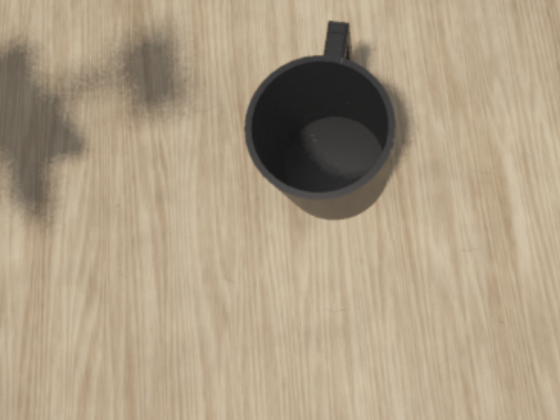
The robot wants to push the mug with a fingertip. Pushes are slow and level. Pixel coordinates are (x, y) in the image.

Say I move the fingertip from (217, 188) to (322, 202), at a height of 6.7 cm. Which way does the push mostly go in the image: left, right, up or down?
right

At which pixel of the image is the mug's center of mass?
(331, 141)

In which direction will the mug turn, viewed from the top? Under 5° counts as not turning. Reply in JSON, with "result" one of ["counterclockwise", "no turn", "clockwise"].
{"result": "counterclockwise"}
